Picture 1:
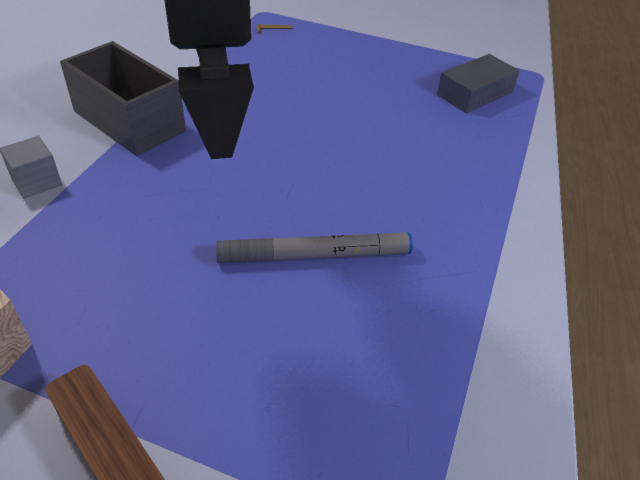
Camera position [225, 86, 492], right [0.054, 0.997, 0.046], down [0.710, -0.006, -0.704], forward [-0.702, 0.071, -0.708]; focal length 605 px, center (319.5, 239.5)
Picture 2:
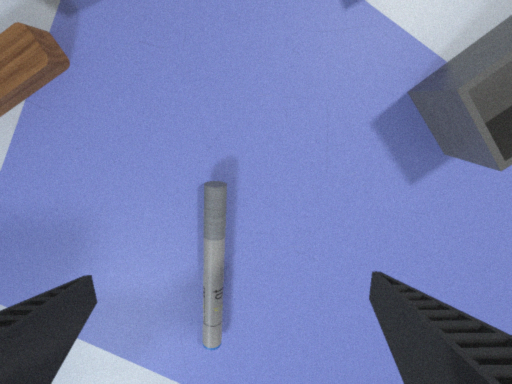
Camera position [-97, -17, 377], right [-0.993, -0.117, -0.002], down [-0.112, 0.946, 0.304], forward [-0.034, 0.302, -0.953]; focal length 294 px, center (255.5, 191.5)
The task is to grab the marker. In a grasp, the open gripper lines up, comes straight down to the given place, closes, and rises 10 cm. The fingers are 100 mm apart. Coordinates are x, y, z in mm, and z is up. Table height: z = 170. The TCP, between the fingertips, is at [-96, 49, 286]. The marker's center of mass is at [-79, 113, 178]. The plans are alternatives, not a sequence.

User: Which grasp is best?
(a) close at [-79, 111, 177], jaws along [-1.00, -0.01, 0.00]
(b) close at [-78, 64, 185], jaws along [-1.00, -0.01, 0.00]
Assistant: (a)
